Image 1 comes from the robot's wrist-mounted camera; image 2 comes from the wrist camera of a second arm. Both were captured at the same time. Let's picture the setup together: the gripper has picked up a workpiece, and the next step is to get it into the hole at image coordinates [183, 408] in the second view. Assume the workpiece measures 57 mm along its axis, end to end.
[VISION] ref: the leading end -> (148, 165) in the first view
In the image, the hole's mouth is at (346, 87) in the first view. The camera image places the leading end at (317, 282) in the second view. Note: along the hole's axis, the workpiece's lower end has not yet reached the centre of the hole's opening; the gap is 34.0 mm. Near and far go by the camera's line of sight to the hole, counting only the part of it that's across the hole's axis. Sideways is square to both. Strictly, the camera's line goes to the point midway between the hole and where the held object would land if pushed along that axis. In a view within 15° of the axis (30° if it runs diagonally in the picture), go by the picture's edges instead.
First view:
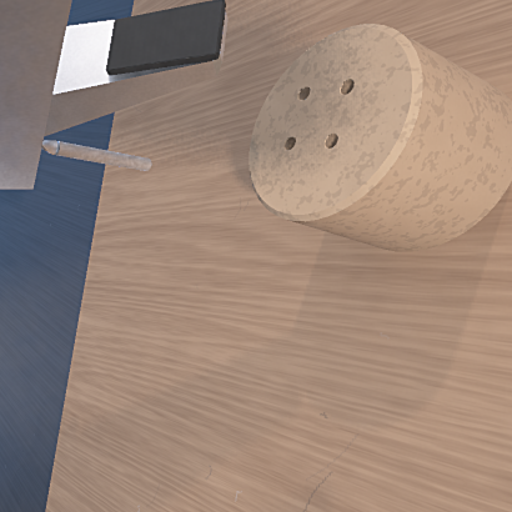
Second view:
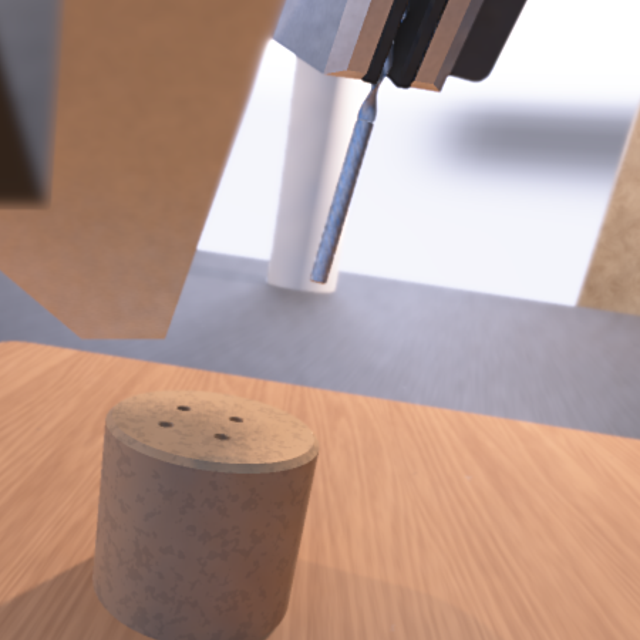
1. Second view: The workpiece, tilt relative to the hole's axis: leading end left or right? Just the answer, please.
left
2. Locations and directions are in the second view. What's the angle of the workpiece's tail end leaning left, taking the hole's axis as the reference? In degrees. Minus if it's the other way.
-6.4
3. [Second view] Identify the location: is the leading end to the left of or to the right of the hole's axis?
right
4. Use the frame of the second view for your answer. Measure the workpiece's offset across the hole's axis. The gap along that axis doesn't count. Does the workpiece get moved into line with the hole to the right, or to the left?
left
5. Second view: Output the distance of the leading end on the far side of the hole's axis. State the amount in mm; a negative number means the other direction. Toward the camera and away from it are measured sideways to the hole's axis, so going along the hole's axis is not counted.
-24.8
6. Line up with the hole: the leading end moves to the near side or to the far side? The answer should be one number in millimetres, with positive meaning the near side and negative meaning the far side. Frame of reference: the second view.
-24.8
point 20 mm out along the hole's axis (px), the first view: (285, 57)
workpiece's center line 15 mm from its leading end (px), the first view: (96, 155)
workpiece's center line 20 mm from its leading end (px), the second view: (354, 158)
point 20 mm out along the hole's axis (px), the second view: (194, 320)
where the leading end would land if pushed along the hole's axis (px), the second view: (284, 466)
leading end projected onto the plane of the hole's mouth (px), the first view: (251, 197)
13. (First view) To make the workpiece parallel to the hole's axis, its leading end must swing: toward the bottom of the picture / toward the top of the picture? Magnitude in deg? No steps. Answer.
4.9° down
